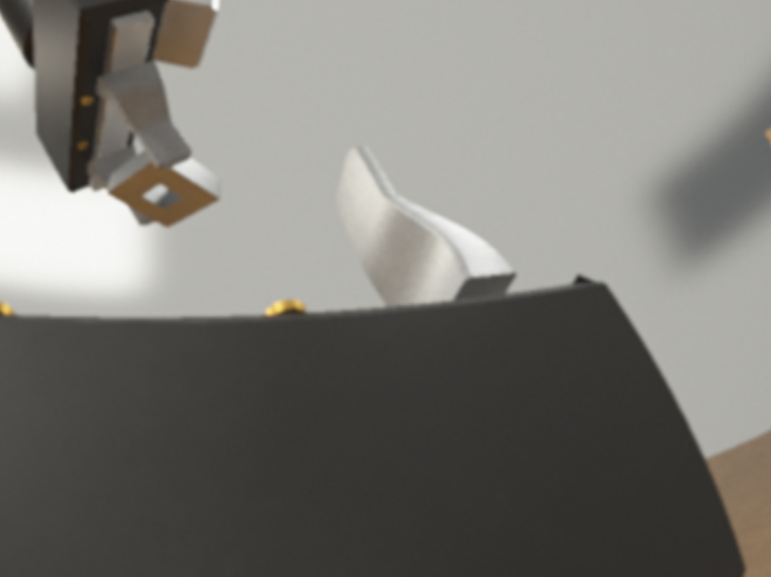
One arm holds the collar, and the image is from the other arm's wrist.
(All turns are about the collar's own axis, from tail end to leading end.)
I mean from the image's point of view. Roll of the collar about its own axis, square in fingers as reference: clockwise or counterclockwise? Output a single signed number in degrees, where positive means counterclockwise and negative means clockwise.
-28
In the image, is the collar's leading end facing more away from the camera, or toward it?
Toward
